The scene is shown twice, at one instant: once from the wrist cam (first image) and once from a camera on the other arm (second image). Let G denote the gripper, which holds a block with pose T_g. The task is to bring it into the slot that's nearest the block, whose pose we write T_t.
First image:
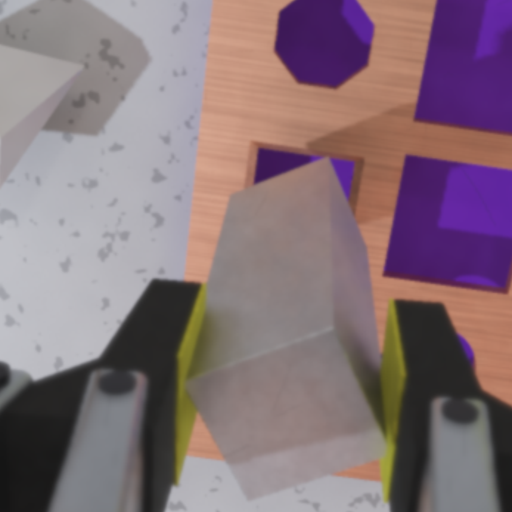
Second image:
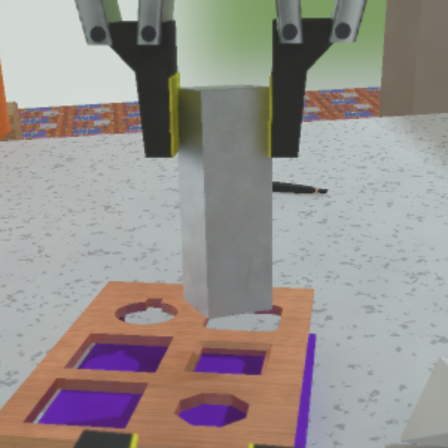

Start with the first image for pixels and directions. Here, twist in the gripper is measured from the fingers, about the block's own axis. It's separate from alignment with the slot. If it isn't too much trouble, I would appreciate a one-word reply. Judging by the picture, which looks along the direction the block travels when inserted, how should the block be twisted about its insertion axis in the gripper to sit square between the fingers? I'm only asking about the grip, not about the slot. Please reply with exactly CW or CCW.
CW
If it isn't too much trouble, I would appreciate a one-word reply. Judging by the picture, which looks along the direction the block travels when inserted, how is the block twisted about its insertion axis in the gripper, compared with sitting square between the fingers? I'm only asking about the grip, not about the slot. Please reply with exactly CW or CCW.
CCW
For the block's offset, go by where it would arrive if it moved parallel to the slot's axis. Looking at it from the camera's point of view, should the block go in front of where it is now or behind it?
behind
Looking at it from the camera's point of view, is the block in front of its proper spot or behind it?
front
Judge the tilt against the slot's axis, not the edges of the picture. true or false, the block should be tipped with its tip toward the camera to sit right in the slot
false
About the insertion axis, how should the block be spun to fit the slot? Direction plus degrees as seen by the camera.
CW 31°
